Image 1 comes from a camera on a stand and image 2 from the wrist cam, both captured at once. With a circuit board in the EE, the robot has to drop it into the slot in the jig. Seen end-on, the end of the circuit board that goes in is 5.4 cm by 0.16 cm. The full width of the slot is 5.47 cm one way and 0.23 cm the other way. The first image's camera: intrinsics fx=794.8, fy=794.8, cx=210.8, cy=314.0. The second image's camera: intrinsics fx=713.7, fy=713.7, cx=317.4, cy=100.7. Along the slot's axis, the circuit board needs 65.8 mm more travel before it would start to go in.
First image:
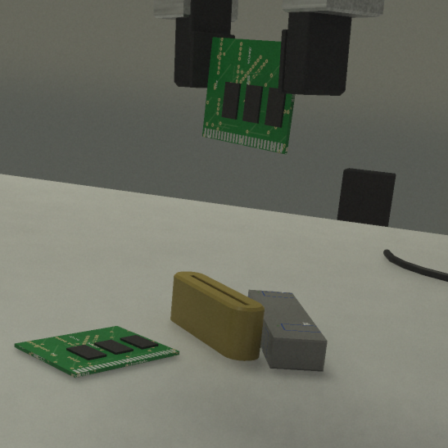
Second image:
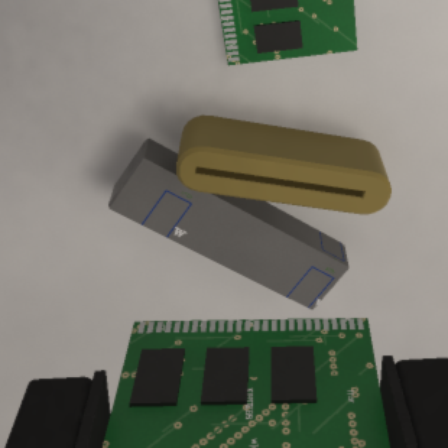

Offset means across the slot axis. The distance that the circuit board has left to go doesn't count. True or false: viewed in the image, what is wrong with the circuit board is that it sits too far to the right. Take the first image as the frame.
True
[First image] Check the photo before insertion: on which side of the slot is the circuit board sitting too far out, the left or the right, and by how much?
The right, 4 mm
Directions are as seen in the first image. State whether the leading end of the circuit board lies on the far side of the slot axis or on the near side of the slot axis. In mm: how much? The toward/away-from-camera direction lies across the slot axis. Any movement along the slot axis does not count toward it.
Near side, 9 mm
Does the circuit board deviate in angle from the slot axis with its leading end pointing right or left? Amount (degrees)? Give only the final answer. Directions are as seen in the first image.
Left, 1°
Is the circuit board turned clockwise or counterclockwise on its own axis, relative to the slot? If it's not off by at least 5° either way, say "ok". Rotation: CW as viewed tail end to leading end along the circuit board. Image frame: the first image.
Counterclockwise
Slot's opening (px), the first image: [218, 289]
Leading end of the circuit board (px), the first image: [242, 144]
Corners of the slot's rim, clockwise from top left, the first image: [189, 275], [194, 275], [250, 304], [245, 304]
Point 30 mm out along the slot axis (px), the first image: [224, 224]
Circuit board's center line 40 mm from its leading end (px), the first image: [254, 46]
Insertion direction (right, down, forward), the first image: [-0.09, 0.96, 0.26]
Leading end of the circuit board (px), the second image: [252, 321]
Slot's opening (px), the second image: [281, 182]
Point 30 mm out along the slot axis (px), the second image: [286, 238]
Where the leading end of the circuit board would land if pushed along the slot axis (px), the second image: [250, 176]
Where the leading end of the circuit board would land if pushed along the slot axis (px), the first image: [227, 294]
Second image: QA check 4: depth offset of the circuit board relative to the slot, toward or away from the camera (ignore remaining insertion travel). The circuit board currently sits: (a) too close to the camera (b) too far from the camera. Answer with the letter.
a
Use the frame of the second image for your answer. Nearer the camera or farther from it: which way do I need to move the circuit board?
Farther from it.
